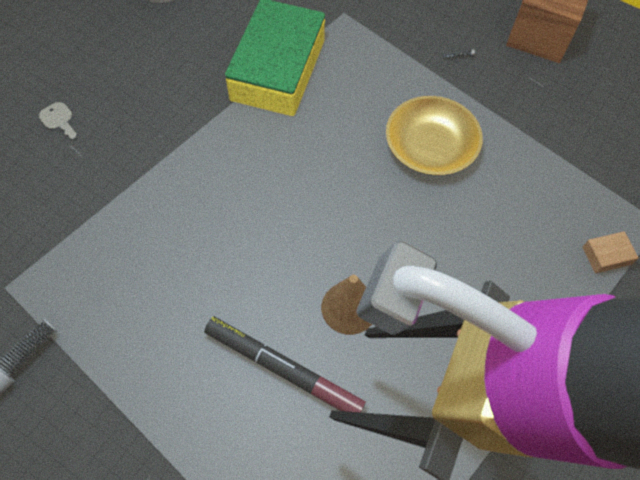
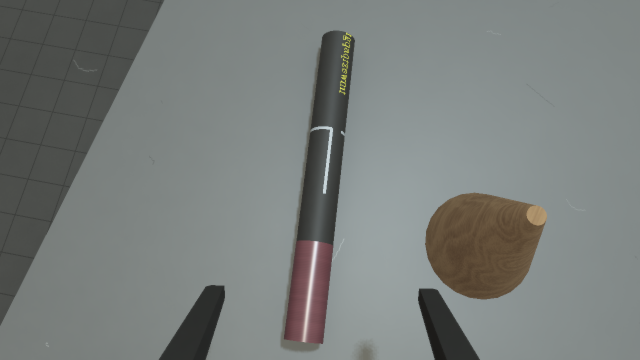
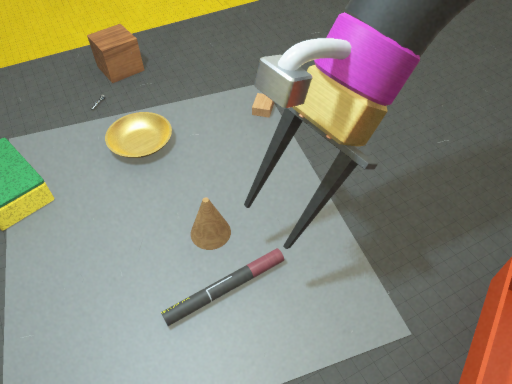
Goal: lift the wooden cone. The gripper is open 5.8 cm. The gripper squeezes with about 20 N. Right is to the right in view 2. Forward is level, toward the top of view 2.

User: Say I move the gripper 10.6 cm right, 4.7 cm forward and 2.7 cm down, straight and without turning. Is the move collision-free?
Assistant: No.
